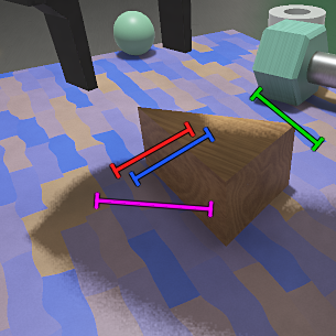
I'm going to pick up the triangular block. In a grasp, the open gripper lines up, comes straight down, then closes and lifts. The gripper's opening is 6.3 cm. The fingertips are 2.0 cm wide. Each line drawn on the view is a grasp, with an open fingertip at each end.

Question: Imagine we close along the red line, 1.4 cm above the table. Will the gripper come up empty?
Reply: No.
